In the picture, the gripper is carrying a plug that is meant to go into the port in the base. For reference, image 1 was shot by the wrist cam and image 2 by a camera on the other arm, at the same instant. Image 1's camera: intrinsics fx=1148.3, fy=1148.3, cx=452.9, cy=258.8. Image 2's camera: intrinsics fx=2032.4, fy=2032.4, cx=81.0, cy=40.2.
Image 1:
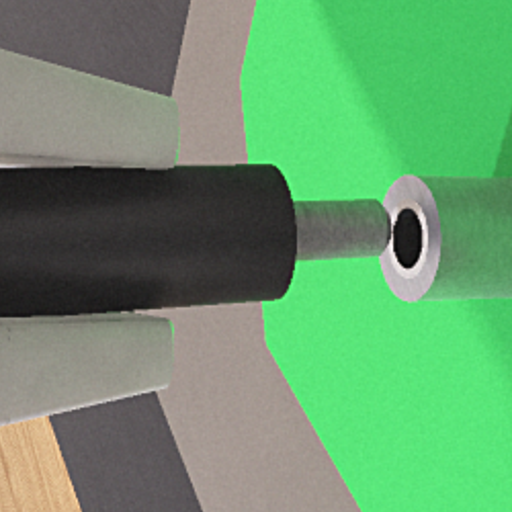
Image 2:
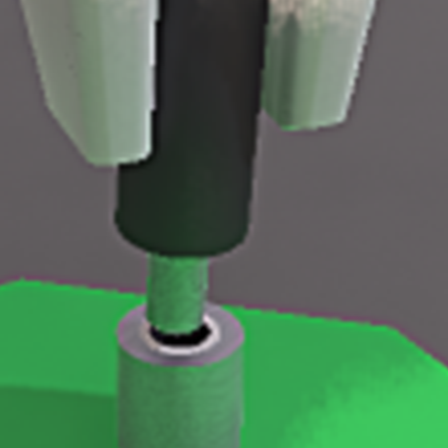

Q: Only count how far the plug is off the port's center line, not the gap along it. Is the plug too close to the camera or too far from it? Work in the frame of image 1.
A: Too far
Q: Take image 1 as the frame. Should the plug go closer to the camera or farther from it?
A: Closer
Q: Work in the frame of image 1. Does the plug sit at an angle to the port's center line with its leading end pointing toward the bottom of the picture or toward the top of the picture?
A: Up
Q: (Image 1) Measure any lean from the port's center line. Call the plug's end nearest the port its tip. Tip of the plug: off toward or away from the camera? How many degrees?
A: Toward, 3°
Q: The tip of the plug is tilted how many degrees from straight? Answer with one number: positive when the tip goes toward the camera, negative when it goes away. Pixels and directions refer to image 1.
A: +3°
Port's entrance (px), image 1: (407, 238)
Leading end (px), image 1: (383, 227)
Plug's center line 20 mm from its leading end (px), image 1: (172, 236)
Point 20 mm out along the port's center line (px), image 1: (203, 239)
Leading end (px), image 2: (174, 323)
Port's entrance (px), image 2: (179, 332)
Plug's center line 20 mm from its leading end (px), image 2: (188, 136)
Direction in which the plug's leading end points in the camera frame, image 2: [-0.04, 0.89, 0.45]
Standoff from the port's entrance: 2 mm
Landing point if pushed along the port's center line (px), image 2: (173, 340)
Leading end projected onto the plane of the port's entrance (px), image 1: (401, 227)
